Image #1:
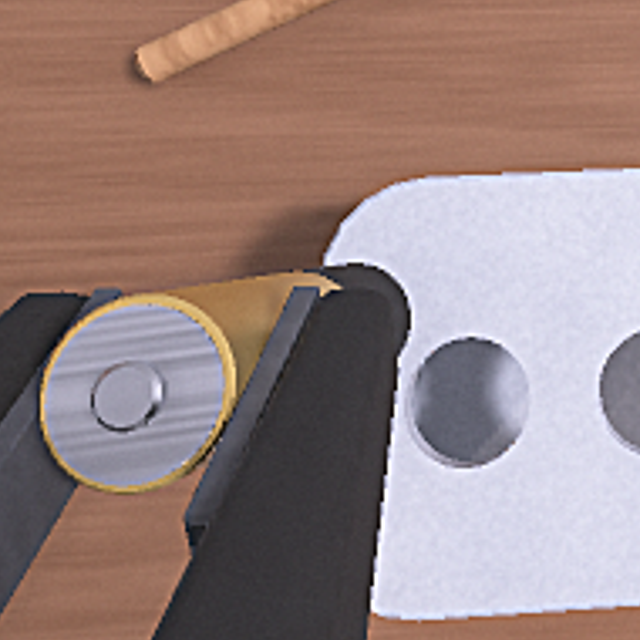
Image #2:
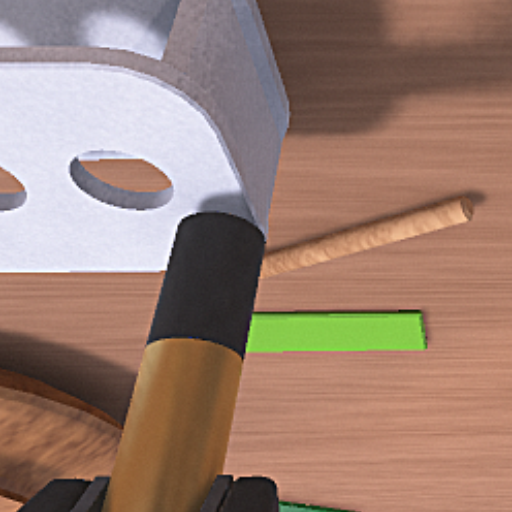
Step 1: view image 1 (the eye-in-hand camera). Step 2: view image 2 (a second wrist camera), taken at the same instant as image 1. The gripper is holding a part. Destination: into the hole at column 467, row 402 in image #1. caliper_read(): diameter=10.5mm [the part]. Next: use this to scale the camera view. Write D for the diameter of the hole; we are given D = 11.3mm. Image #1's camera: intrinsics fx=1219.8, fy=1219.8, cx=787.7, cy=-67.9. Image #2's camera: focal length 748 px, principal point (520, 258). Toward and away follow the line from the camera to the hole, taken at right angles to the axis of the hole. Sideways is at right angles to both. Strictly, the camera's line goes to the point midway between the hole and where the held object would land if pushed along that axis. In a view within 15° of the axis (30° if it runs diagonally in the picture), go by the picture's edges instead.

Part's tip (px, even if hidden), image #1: (352, 322)
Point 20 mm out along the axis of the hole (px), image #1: (417, 445)
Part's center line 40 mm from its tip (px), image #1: (165, 383)
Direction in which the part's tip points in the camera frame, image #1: [-0.08, 0.22, 0.97]
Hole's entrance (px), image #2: (122, 181)
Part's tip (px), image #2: (223, 233)
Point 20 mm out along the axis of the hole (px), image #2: (73, 332)
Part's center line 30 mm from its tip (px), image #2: (169, 471)
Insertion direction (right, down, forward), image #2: [-0.03, -0.84, 0.54]
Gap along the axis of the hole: 2.3 mm
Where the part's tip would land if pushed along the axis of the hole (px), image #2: (226, 218)
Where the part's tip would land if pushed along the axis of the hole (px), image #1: (359, 320)

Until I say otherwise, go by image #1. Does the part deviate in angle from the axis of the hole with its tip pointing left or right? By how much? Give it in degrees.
0 degrees

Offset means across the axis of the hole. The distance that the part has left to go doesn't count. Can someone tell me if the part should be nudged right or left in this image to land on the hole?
It should be nudged right.

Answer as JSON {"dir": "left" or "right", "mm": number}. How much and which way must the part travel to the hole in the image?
{"dir": "right", "mm": 10.2}

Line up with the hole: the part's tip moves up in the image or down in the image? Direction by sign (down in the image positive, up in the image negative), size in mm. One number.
7.2

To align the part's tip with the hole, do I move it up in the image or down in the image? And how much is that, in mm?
Down, 7.2 mm

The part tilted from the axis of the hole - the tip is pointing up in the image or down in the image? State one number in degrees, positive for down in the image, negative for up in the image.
1

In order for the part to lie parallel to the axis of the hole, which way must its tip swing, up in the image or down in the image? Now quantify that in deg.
Up, 1 degree
